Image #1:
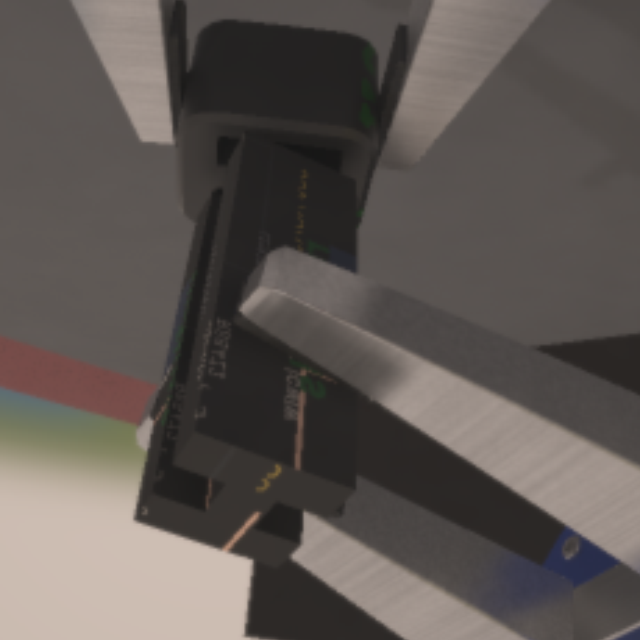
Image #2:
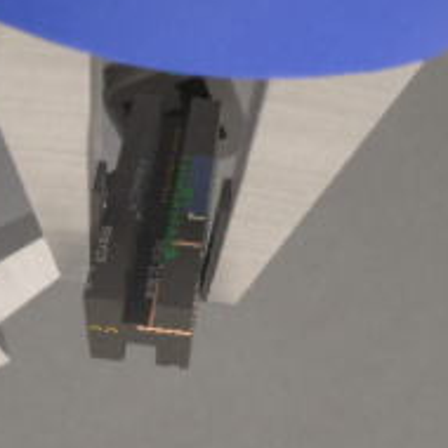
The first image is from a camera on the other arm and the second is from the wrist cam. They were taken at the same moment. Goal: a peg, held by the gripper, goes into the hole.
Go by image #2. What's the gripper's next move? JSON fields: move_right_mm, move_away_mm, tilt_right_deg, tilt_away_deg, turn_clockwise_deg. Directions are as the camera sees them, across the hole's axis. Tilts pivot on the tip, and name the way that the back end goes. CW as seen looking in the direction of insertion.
{"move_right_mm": 0.1, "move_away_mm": 0.0, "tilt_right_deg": 16, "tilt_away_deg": -2, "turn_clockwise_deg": -21}

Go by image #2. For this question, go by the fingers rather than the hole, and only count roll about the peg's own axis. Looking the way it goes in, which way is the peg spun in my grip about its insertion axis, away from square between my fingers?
Counterclockwise

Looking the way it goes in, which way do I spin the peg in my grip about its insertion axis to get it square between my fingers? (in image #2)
Clockwise
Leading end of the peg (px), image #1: (274, 199)
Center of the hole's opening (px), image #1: (276, 182)
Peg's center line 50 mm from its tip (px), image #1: (249, 424)
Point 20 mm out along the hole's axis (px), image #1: (265, 279)
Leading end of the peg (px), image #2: (177, 128)
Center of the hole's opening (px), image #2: (175, 120)
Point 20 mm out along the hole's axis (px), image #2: (188, 167)
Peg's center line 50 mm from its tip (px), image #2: (148, 283)
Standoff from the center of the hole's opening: 3.7 mm
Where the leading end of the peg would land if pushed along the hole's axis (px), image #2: (175, 120)
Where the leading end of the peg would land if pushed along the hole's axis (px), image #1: (276, 182)
